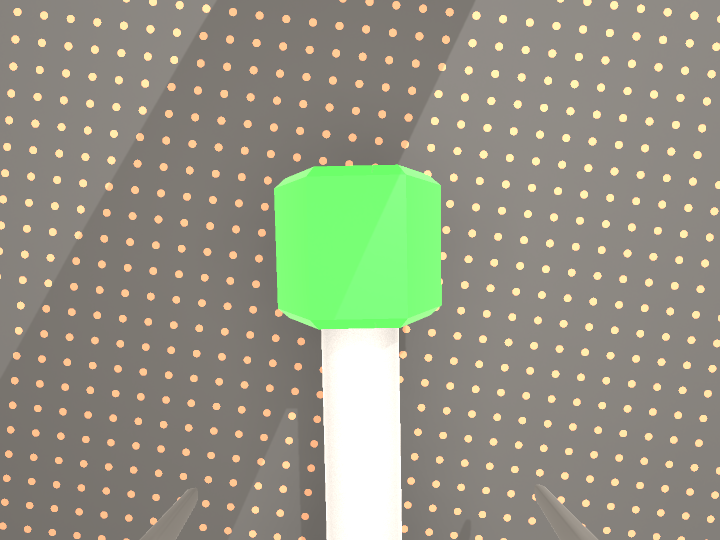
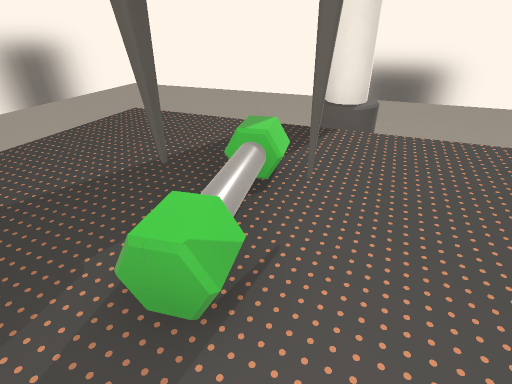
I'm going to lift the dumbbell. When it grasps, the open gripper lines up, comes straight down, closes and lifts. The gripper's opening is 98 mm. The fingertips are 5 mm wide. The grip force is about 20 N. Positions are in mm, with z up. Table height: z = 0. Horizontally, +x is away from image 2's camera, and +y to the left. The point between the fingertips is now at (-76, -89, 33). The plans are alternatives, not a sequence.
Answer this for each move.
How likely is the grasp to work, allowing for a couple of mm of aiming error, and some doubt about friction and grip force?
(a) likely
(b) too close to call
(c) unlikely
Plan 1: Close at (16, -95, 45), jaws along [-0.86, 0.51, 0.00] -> c
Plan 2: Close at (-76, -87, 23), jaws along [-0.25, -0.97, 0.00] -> b
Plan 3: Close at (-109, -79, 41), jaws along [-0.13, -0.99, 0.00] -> c
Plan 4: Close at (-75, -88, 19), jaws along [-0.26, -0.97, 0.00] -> a
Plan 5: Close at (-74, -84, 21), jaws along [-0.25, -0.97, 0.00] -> a
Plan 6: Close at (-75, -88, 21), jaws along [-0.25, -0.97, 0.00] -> a
